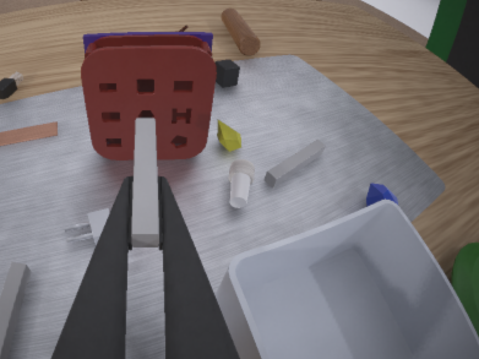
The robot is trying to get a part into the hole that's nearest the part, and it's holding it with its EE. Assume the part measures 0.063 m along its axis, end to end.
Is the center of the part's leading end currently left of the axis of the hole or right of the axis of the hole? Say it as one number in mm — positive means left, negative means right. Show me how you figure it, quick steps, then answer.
Leading end at [145, 126], hole at [145, 87]
Gap along the axis ≈ 36.3 mm
Pushed straight in, it lands at [145, 87]
Its miss has a component of 0.2 px left
Scale that way ≈ 1.73 px/mm
Offset = 0.2 / 1.73 = 0.1 mm
So: 0.1
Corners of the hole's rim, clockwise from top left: [136, 79], [154, 79], [154, 94], [137, 94]
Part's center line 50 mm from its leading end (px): [145, 210]
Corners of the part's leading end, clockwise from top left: [135, 118], [155, 118], [154, 133], [136, 133]
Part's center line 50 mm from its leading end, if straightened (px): [145, 210]
